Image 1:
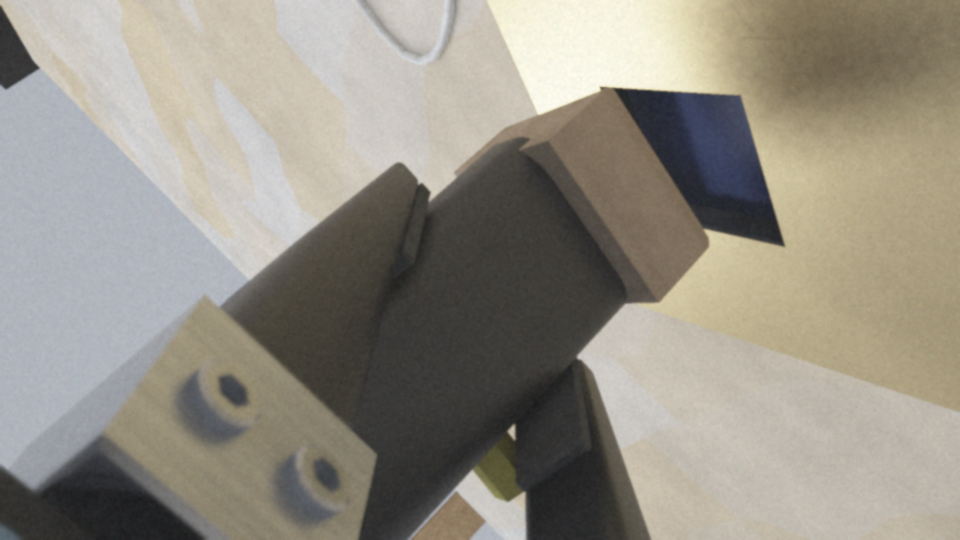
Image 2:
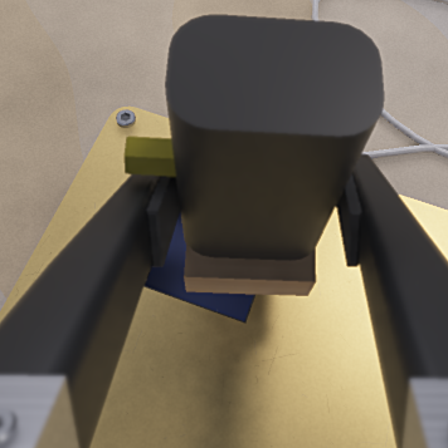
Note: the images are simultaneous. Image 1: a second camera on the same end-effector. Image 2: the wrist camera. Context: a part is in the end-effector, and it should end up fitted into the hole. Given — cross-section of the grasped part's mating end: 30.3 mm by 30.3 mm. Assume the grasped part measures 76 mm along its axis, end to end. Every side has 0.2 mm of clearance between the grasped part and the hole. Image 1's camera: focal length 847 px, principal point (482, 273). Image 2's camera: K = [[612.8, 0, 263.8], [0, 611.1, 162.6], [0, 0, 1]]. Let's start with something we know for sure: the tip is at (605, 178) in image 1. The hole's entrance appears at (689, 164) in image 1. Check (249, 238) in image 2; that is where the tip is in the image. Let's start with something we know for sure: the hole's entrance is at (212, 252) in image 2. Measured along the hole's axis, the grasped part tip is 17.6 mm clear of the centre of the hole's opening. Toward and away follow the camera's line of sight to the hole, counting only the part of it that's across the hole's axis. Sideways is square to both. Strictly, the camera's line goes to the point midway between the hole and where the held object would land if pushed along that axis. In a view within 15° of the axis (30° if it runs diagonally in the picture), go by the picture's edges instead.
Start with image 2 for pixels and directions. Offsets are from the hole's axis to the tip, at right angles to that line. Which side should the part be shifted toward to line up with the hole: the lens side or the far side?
the far side

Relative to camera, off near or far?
Near

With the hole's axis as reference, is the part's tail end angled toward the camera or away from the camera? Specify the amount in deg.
Toward, 3°

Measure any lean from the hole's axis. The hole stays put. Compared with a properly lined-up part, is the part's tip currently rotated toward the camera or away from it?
The tip is rotated 3° away from the camera.

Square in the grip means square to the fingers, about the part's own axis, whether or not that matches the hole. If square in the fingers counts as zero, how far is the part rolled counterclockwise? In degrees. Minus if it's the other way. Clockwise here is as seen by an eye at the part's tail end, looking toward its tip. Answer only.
-1

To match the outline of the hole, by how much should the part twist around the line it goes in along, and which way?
Clockwise, 18°.

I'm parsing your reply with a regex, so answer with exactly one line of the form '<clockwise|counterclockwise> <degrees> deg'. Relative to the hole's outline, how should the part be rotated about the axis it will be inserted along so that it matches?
clockwise 18 deg
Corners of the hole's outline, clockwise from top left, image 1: (601, 88), (738, 98), (782, 244), (652, 215)
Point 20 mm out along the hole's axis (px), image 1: (620, 232)
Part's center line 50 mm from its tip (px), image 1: (397, 380)
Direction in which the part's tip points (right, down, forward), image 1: [0.67, -0.64, 0.39]
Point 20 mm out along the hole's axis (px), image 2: (211, 225)
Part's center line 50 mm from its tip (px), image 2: (263, 151)
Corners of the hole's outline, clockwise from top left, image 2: (182, 190), (279, 223), (244, 320), (140, 283)
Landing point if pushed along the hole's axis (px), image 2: (245, 260)
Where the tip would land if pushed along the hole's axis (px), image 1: (668, 118)
